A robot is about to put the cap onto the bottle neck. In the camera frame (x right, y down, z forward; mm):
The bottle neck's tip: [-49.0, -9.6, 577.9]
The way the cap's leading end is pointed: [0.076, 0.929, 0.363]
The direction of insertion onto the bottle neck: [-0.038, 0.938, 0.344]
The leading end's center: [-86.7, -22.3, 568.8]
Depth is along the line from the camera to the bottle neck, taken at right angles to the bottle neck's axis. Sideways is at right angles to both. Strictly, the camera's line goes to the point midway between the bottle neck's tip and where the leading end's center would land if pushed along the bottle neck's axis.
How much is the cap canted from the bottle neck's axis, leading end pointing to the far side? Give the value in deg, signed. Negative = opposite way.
1
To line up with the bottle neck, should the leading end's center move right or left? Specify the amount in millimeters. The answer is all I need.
right, 38.4 mm
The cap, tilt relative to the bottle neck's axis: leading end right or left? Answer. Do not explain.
right
